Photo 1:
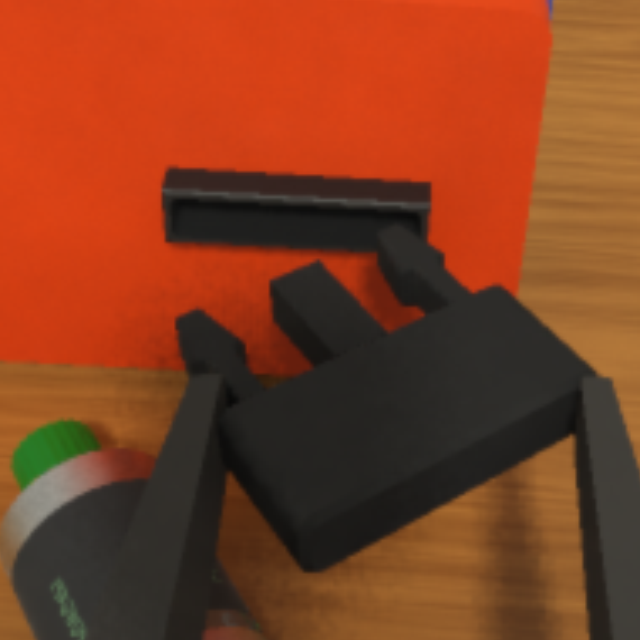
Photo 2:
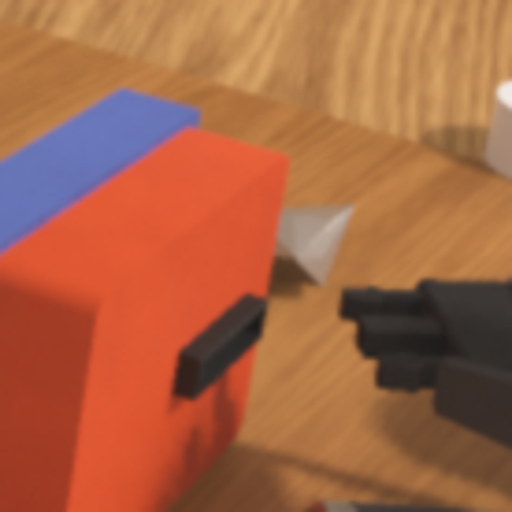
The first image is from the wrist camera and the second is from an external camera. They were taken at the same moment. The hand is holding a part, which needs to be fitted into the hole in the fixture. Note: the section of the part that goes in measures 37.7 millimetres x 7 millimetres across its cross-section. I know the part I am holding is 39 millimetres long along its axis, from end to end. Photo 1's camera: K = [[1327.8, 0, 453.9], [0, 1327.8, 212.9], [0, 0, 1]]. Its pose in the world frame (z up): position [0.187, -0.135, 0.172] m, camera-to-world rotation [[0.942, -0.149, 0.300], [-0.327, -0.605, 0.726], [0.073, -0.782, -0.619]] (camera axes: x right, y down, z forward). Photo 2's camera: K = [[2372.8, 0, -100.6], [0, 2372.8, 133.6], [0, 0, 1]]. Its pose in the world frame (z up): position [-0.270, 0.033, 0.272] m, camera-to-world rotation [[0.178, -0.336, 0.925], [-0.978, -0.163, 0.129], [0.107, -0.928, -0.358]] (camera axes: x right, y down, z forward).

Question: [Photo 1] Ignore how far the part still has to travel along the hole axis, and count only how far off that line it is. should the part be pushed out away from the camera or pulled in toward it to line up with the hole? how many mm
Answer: pushed out away from the camera, 11.6 mm
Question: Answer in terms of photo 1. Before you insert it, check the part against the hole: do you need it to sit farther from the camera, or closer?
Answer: Farther
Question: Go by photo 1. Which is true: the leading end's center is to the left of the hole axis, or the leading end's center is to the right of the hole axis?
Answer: right
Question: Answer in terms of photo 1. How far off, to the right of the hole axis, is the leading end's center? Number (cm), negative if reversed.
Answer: 0.09
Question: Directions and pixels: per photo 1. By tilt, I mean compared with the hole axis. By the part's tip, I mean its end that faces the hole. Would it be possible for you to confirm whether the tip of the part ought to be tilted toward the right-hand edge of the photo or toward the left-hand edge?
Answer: It ought to be tilted toward the right-hand edge.
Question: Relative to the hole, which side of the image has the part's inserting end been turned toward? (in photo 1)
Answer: Left
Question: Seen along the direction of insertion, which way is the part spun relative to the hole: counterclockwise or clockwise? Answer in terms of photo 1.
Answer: It's spun counterclockwise.
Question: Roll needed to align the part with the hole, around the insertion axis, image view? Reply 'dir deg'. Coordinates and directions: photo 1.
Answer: cw 3.8
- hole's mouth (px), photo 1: [296, 224]
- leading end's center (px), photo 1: [293, 288]
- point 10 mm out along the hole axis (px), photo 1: [290, 267]
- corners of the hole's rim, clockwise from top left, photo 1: [169, 197], [421, 212], [419, 250], [172, 237]
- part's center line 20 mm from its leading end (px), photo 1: [374, 376]
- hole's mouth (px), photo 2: [233, 349]
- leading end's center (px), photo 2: [359, 337]
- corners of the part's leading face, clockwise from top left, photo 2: [342, 287], [383, 362], [378, 390], [337, 314]
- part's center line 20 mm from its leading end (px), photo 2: [447, 339]
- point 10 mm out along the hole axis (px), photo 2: [274, 362]
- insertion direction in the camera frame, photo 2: [-0.87, -0.26, 0.42]
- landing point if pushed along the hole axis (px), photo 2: [245, 301]
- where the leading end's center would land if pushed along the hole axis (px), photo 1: [310, 166]
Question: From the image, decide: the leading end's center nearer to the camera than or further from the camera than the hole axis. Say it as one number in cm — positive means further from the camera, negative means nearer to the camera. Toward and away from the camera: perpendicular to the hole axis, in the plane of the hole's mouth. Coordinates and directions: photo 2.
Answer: -0.29
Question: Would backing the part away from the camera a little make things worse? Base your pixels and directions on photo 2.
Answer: No
